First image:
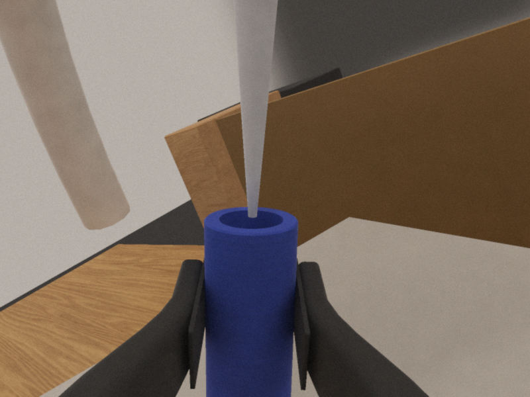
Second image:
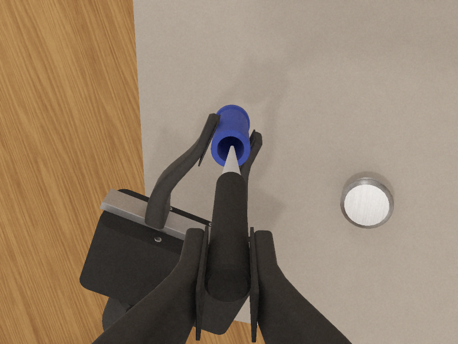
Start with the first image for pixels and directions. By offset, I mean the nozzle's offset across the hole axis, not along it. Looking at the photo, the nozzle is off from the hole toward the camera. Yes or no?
No
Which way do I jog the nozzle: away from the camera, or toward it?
toward
